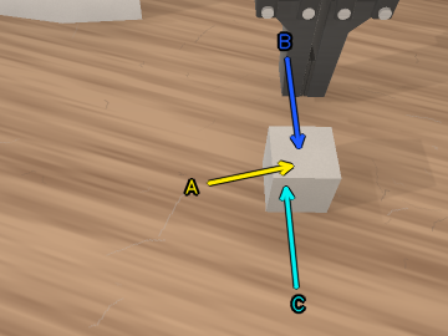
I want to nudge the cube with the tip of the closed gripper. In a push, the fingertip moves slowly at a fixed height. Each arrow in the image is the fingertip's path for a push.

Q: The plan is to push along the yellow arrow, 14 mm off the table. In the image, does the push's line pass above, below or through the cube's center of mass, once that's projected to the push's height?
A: Through it

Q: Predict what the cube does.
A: It slides along with almost no turn.
